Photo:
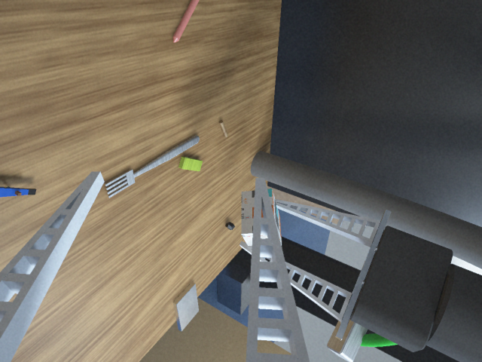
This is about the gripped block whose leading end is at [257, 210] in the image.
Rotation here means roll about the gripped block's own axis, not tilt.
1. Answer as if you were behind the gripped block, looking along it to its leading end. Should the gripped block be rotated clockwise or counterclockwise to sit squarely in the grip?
Counterclockwise
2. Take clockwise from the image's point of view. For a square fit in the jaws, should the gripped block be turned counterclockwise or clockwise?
Clockwise
